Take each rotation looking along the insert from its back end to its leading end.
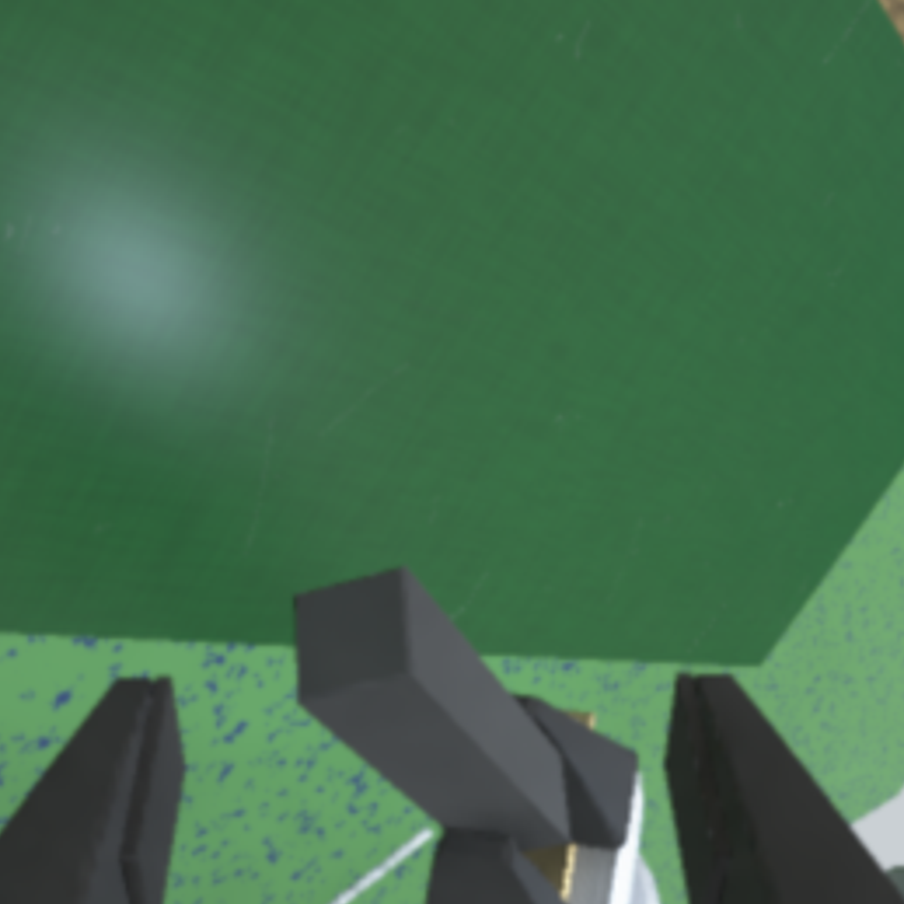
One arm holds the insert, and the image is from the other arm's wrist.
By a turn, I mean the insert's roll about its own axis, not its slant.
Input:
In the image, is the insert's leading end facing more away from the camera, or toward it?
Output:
toward
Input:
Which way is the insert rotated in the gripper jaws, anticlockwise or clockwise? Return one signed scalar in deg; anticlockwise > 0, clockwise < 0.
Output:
-16
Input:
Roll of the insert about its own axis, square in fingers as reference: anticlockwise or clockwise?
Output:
clockwise
